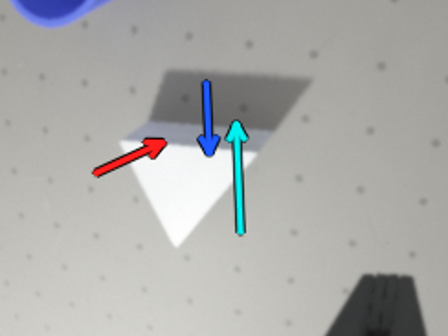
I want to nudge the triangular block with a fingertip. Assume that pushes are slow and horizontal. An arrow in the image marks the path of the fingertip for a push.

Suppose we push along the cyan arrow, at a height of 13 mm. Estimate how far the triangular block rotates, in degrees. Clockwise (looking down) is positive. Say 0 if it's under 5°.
-32
